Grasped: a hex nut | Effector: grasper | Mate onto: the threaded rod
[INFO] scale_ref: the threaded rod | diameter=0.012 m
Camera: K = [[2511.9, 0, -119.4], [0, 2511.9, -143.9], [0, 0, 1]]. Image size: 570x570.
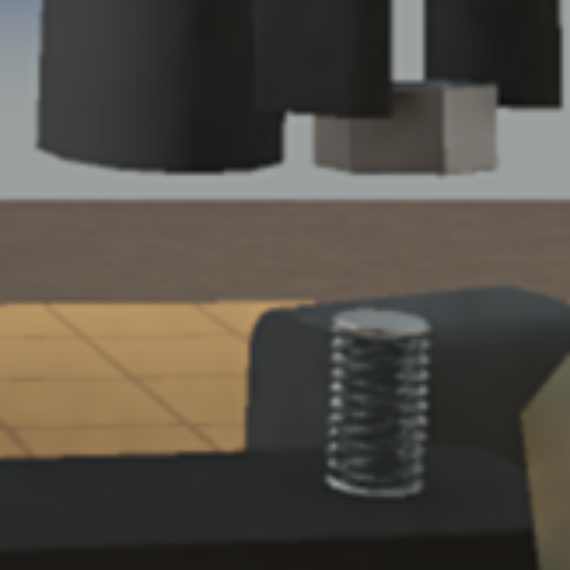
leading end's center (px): [404, 168]
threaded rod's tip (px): [381, 319]
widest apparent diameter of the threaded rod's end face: 95 px
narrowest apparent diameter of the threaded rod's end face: 20 px
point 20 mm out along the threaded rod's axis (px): [388, 159]
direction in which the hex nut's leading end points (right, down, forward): [0.00, 1.00, -0.04]
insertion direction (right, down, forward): [-0.04, 1.00, 0.04]
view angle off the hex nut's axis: 85°
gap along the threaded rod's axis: 19.4 mm
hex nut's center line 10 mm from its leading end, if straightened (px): [408, 87]
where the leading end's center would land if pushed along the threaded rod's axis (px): [397, 324]
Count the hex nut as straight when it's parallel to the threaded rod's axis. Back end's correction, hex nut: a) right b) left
a
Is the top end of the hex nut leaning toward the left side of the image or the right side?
Left side
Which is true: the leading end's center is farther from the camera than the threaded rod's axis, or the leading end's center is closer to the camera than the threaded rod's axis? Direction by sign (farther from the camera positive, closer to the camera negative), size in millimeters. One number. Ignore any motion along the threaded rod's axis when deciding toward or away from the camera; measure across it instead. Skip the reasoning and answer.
-2.1
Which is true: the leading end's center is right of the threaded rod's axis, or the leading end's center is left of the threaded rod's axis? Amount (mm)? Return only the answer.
right, 2.0 mm
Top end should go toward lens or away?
toward
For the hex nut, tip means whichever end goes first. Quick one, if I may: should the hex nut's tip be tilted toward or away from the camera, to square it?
Away
